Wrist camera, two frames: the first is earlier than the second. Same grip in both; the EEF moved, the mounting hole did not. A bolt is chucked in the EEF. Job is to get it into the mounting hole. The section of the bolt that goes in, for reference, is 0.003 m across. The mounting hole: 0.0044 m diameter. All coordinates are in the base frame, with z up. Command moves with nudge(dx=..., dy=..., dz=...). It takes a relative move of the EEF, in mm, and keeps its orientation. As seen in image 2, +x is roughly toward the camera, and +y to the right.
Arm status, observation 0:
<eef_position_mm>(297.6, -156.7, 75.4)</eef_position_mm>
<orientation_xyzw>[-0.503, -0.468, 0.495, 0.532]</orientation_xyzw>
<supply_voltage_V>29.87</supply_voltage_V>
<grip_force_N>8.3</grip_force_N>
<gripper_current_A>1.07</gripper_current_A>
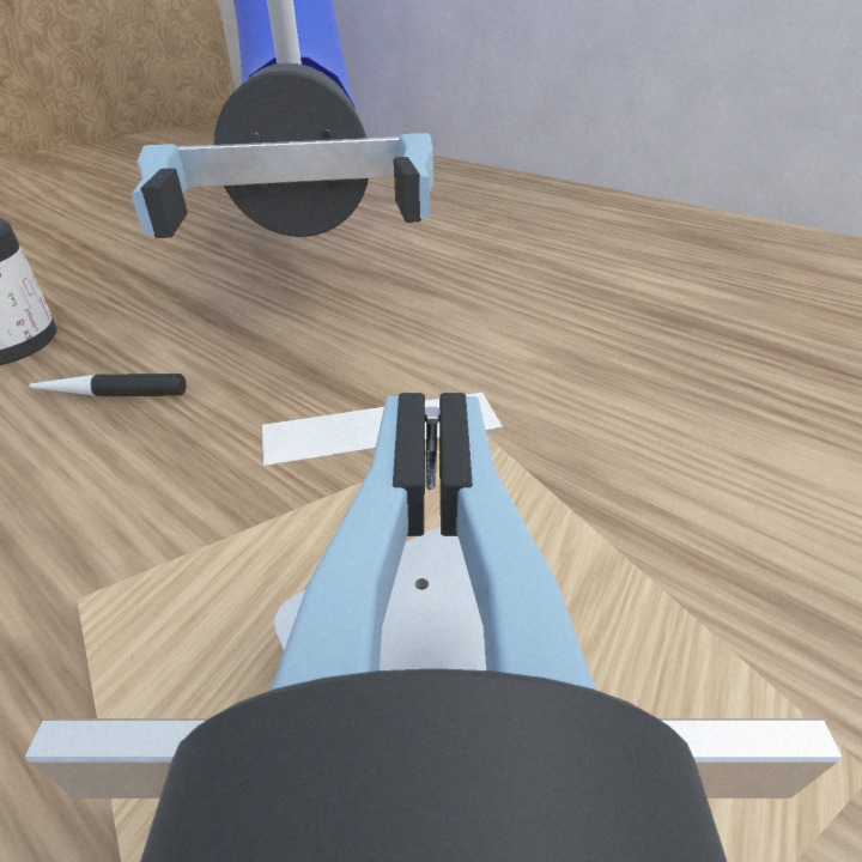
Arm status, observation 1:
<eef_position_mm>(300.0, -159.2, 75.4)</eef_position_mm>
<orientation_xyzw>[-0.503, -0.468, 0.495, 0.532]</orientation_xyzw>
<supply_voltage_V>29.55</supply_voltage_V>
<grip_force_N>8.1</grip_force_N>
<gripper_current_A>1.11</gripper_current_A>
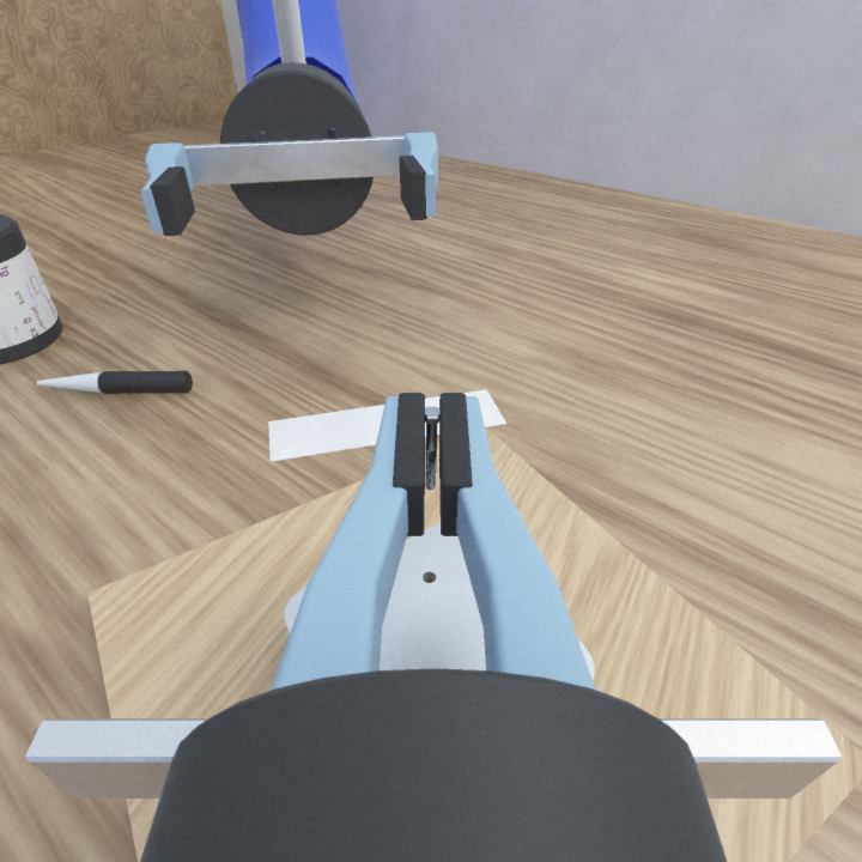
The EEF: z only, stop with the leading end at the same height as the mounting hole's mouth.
nudge(dx=0.0, dy=0.0, dz=-34.8)
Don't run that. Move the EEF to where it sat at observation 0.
nudge(dx=-2.4, dy=2.5, dz=0.0)
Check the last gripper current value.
1.11 A
